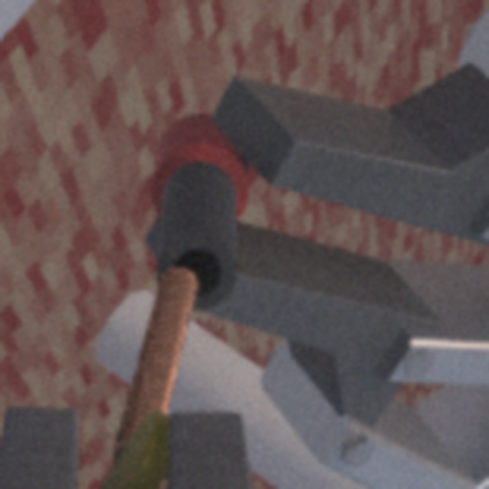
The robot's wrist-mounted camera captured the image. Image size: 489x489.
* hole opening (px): [196, 273]
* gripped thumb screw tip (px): [178, 283]
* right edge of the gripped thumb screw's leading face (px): [197, 285]
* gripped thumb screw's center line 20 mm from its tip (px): [150, 390]
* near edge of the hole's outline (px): [197, 250]
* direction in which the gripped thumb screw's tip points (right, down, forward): [0.16, -0.62, 0.77]
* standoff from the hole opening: 2.8 mm
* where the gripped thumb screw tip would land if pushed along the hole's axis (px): [179, 272]
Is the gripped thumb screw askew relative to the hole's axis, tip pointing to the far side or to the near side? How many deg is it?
7° to the near side
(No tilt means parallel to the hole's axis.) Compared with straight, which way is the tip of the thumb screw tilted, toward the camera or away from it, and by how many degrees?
Toward the camera, 7°
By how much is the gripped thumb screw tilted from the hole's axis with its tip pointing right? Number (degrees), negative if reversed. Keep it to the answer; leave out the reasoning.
6
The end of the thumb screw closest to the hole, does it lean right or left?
It leans right.
